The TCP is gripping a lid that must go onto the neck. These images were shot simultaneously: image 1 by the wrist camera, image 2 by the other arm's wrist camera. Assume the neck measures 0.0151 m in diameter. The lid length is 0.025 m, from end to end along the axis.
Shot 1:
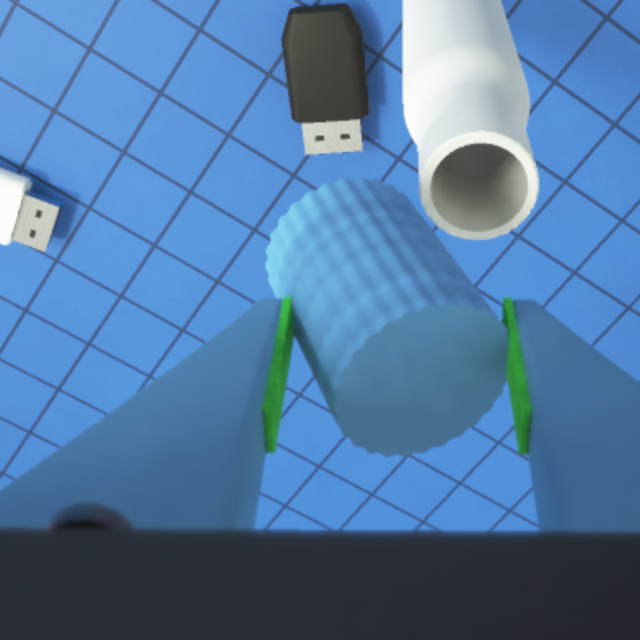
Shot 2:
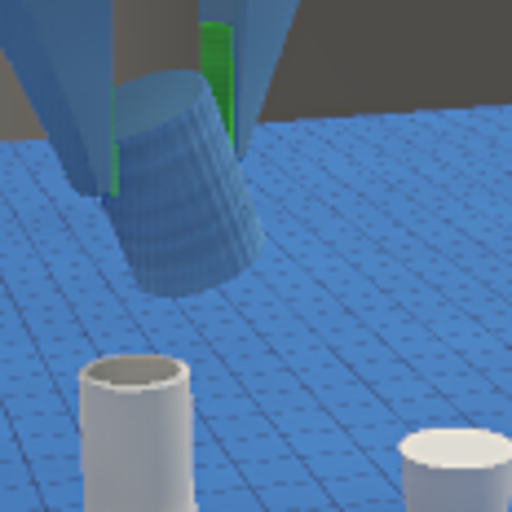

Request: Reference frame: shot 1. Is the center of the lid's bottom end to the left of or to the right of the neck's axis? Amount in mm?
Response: left, 16.5 mm
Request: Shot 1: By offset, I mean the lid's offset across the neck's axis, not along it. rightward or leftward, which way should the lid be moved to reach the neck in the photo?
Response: rightward
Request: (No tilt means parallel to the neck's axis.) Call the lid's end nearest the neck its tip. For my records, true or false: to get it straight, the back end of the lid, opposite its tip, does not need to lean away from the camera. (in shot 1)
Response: True
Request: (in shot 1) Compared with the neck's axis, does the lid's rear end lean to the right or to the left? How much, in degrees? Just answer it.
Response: right, 21 degrees
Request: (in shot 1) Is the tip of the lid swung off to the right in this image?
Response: No.
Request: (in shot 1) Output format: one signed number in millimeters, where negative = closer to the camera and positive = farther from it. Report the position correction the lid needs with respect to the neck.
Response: -1.9
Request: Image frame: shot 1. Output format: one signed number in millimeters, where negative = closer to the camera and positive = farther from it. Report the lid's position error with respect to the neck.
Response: 1.9
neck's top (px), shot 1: (479, 188)
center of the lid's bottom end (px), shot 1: (344, 249)
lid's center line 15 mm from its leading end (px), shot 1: (390, 324)
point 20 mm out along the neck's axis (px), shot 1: (491, 268)
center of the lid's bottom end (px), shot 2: (200, 259)
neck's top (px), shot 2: (134, 370)
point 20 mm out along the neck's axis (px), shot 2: (129, 227)
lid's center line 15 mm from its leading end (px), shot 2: (164, 168)
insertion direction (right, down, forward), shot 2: [0.04, 0.94, 0.33]
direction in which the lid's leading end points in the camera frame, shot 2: [0.35, 0.80, 0.49]
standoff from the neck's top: 11.6 mm
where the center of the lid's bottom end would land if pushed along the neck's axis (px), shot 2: (202, 338)
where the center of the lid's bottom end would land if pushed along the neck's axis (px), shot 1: (349, 205)
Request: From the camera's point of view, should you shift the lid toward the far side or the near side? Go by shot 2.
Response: The near side
